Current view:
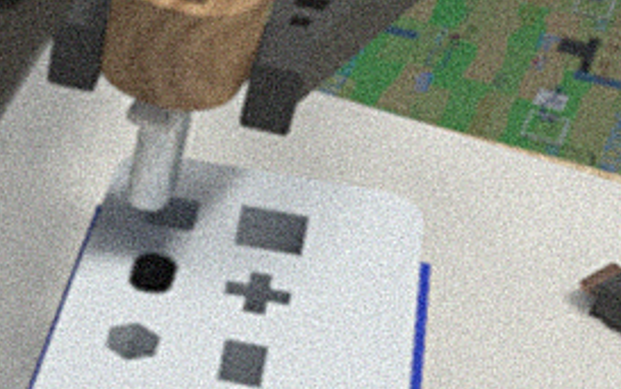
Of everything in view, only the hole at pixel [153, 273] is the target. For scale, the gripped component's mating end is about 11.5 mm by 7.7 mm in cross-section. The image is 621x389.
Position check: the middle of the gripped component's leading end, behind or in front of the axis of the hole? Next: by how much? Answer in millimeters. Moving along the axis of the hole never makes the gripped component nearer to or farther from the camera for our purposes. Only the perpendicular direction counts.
behind, 8.2 mm
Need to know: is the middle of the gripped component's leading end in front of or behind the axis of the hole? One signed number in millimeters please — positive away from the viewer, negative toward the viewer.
8.2
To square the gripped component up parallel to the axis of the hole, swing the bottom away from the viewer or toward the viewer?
away
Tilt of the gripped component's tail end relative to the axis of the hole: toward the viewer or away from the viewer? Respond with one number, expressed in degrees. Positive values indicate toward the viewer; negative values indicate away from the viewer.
-2.8
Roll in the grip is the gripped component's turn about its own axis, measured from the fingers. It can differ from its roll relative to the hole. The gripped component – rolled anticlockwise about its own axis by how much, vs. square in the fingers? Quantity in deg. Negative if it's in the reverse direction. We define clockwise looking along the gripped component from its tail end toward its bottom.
-11.1
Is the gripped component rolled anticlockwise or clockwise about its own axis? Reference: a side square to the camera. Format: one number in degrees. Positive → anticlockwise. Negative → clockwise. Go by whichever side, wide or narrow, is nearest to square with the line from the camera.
-15.0
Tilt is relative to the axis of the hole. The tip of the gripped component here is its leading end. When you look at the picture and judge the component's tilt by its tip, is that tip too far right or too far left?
The tip is too far left.
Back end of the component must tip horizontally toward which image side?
Left
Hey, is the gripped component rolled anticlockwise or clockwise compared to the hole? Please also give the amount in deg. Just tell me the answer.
clockwise, 11.1°
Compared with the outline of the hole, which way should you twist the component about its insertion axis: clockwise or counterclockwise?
Twist it counterclockwise.
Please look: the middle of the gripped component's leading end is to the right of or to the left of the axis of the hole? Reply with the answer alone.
left
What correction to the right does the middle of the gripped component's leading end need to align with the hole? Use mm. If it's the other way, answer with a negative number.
2.3
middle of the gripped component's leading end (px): (150, 193)
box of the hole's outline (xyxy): [128, 252, 178, 294]
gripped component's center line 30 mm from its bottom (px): (180, 50)
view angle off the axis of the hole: 50.9°
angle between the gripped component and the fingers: 90.0°
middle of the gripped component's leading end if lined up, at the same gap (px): (159, 221)
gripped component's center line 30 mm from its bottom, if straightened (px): (166, 52)
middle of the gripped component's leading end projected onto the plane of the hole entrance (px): (144, 245)
